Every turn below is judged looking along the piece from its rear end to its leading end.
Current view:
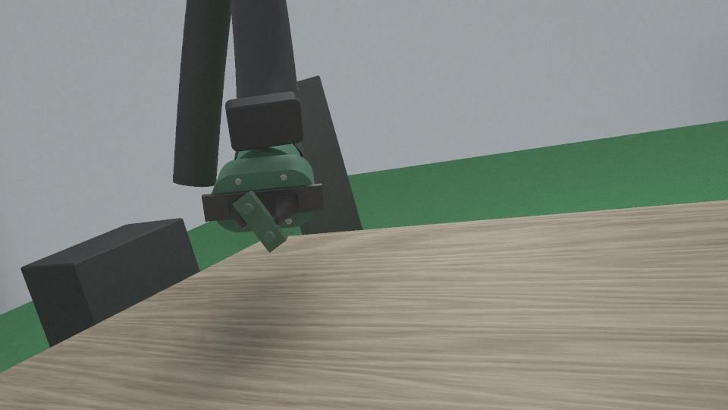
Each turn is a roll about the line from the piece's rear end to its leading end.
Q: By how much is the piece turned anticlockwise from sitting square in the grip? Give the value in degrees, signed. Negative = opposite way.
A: -32
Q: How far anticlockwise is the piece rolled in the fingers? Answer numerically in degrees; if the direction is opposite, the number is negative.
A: -32
